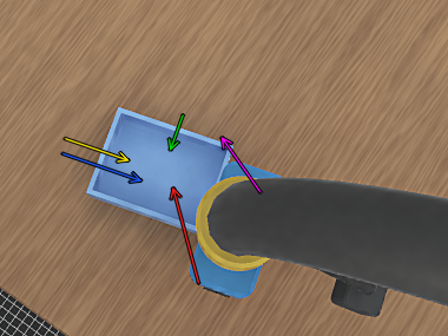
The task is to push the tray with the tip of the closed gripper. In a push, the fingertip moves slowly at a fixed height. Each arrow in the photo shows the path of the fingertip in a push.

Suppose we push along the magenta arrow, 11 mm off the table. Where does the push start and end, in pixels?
From (260, 192) to (222, 138)

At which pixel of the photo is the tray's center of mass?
(161, 172)

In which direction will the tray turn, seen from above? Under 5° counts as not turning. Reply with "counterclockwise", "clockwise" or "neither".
counterclockwise
